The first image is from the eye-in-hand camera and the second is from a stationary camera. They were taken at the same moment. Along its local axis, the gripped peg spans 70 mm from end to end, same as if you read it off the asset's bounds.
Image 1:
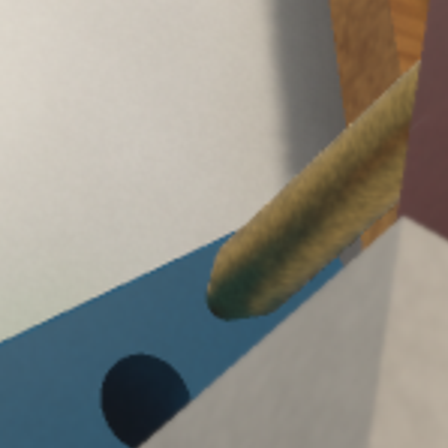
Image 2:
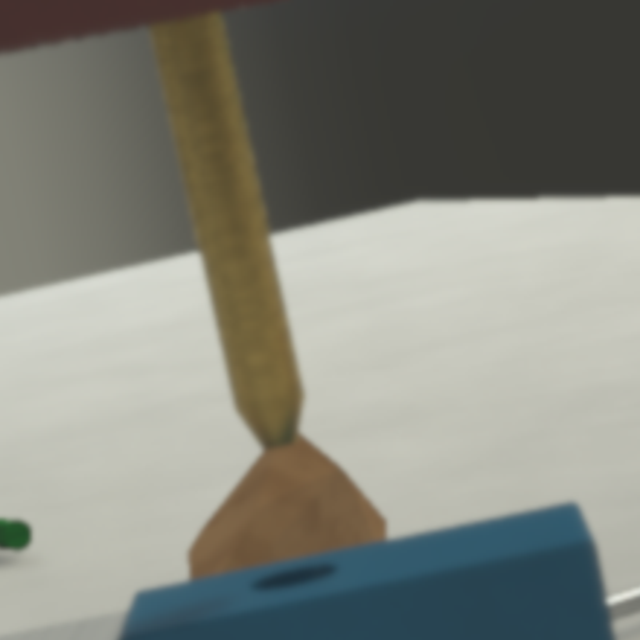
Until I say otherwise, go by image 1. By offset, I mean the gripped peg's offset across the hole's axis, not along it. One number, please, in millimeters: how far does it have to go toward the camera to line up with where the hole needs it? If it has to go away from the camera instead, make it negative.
+1.5 mm
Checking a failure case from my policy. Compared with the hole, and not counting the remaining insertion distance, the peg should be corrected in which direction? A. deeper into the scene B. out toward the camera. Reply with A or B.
B
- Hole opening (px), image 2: [294, 577]
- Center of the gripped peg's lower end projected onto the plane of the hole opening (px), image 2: [307, 570]
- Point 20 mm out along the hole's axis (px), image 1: [288, 275]
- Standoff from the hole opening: 11.7 mm
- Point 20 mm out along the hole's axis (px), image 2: [245, 358]
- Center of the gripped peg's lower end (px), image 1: [224, 301]
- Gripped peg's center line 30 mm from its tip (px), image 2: [204, 109]
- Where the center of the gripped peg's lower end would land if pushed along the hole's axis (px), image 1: [145, 373]
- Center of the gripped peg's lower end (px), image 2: [279, 444]
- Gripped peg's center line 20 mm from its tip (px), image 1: [376, 161]
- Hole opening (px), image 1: [147, 402]
